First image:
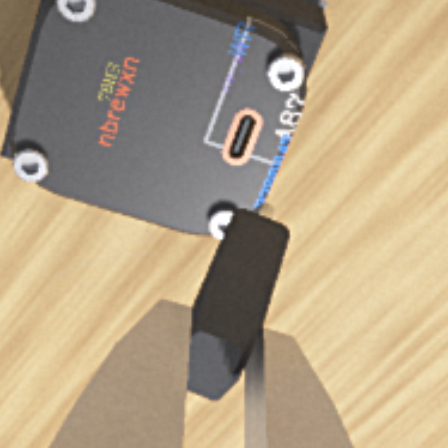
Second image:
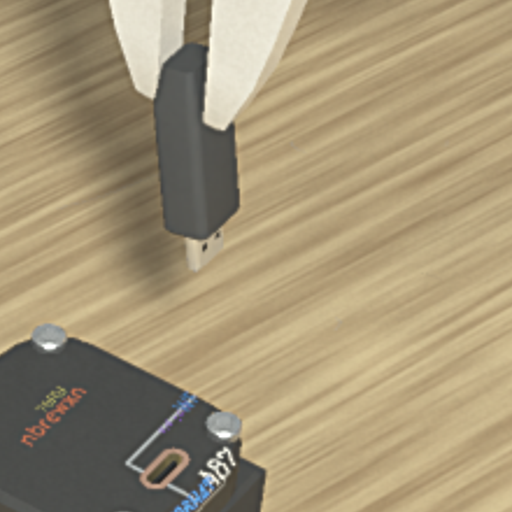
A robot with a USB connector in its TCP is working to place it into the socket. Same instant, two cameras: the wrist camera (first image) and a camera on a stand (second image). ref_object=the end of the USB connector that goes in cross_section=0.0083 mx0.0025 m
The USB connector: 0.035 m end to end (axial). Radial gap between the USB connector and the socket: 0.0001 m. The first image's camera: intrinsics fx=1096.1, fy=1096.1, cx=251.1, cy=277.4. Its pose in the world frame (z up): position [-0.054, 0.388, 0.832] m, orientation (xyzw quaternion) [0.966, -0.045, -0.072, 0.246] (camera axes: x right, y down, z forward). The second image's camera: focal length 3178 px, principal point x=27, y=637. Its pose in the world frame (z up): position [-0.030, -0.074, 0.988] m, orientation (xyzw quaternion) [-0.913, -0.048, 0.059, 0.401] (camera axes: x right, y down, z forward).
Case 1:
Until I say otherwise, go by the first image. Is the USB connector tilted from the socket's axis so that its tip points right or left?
right
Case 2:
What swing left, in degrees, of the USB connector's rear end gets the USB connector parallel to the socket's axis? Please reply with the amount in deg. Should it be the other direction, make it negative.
-10
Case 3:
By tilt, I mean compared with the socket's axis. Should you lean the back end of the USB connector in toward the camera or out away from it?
away
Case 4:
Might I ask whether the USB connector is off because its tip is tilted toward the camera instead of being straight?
No
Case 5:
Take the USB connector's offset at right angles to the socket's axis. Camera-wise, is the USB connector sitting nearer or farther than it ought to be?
nearer
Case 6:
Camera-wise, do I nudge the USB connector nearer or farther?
farther
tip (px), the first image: x=258, y=228
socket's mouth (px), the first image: x=242, y=137
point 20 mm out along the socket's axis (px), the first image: x=243, y=192
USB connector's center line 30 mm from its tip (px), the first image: x=216, y=342
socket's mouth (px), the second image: x=164, y=468
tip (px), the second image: x=205, y=257
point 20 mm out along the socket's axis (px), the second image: x=175, y=377
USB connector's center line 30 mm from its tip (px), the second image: x=191, y=88
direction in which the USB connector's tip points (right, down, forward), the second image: [0.10, 0.76, 0.65]
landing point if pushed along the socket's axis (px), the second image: x=182, y=449
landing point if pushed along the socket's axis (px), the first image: x=251, y=107
